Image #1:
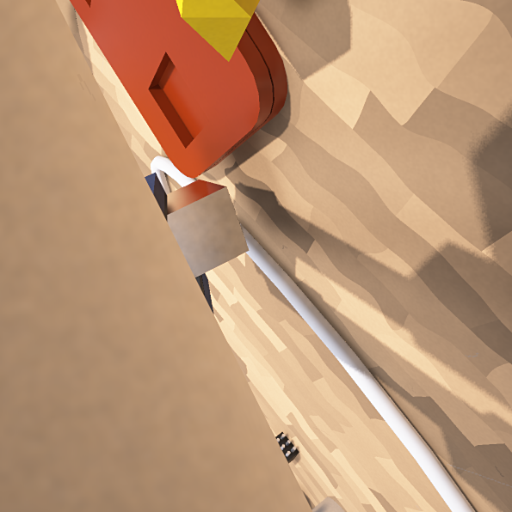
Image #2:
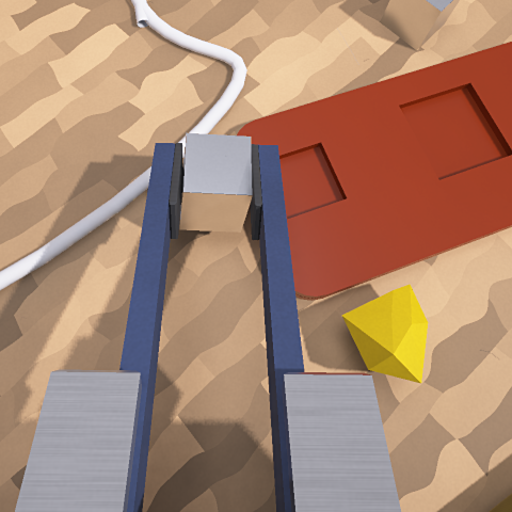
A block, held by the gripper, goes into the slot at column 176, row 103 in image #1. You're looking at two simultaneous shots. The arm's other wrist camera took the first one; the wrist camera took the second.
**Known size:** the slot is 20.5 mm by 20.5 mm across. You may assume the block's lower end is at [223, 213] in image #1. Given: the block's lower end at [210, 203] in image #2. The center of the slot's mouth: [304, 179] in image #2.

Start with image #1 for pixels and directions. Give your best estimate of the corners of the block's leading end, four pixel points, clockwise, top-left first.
[199, 179], [226, 186], [249, 250], [220, 235]

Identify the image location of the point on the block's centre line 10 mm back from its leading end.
[190, 229]

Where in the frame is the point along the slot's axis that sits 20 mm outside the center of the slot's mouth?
[114, 138]

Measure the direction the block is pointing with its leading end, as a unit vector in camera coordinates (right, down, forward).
[0.89, -0.43, 0.12]

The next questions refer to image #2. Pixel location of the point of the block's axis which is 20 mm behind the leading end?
[216, 171]

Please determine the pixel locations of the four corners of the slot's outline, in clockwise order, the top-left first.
[263, 160], [321, 142], [347, 198], [287, 219]

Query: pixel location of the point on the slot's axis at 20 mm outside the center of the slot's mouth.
[316, 155]

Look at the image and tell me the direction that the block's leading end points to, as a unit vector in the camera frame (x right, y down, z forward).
[-0.11, 0.56, 0.82]

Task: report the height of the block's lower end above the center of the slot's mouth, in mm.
5 mm

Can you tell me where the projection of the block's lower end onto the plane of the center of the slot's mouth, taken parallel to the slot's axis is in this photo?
[210, 207]

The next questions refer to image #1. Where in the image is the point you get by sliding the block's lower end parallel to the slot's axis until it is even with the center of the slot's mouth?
[237, 204]

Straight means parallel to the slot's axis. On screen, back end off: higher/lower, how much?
Higher, 5.3°

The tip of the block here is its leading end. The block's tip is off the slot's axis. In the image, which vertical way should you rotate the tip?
Up

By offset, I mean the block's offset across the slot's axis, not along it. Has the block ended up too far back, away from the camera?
No

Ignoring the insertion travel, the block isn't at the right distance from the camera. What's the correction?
Move it farther from the camera.

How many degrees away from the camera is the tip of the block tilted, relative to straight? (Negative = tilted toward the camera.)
-6.5°

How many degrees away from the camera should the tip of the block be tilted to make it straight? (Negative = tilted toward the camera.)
6.5°

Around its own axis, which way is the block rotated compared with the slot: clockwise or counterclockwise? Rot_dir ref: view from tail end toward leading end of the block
Clockwise

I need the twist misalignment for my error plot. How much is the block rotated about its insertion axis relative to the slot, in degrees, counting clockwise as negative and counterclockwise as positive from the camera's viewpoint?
-20.2°
